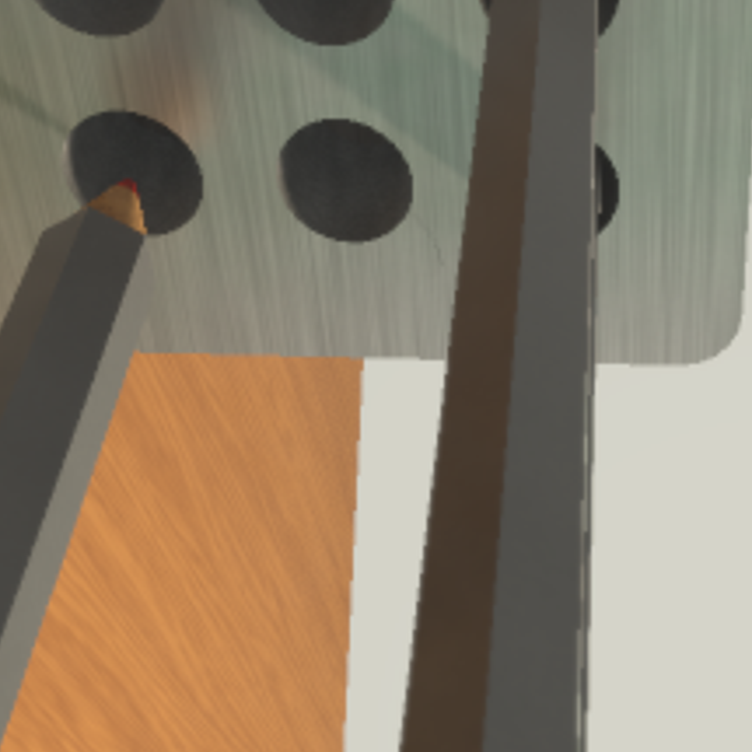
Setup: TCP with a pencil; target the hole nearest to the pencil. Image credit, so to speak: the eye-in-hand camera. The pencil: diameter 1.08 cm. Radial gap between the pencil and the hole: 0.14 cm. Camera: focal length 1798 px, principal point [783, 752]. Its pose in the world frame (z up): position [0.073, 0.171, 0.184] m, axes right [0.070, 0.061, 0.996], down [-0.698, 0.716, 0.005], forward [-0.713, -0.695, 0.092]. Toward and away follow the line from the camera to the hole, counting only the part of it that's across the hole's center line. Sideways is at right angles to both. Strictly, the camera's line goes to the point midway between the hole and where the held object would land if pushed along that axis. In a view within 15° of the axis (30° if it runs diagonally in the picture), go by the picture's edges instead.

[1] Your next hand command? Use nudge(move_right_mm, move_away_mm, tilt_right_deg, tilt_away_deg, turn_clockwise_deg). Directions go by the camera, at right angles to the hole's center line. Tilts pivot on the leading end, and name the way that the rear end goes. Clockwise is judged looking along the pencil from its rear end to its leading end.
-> nudge(0.0, 0.0, 0, 0, 0)
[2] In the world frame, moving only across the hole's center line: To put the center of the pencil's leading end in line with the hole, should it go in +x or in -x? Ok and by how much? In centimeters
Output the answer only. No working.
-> 0.0 cm
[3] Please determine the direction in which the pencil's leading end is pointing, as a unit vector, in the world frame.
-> [0.00, -1.00, 0.00]
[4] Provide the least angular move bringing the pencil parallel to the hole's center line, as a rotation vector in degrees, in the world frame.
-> [0, 0, 0]
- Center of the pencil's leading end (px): [129, 183]
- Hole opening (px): [133, 175]
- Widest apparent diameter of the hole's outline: 149 px
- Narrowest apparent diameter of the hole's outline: 116 px
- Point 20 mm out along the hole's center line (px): [91, 281]
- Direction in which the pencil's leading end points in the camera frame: [-0.06, -0.71, 0.70]
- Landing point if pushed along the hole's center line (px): [132, 174]
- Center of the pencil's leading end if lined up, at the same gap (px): [129, 183]
